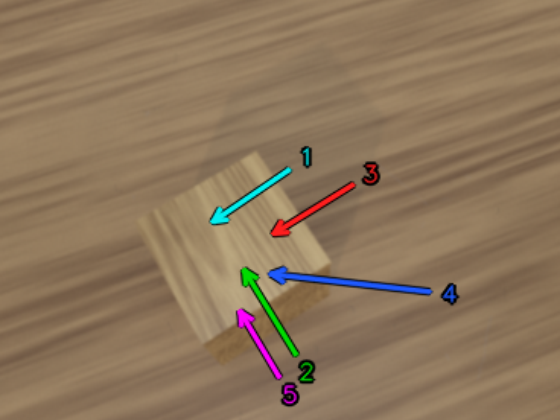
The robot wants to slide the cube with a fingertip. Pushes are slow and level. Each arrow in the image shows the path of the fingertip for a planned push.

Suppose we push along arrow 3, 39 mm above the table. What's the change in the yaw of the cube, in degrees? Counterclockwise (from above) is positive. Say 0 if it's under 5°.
0
